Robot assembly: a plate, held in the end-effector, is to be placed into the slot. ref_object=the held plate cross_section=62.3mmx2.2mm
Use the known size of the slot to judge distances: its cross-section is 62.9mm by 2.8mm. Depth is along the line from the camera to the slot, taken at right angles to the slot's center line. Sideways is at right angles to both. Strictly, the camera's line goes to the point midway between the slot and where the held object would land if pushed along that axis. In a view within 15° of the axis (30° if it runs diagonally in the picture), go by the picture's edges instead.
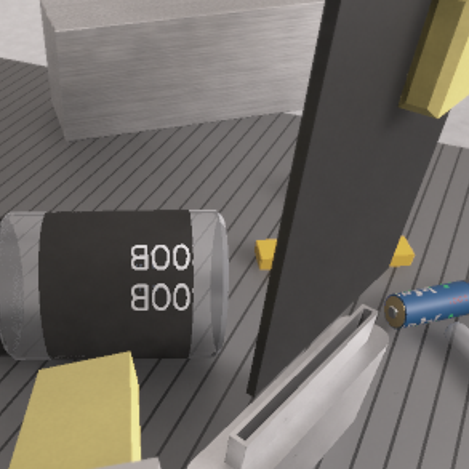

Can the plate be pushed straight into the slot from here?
Yes. It's lined up and straight, so push it straight in.
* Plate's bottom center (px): (324, 324)
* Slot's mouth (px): (310, 367)
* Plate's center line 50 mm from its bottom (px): (388, 121)
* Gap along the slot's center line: 16 mm
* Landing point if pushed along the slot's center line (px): (310, 367)
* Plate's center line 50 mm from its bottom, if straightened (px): (388, 121)
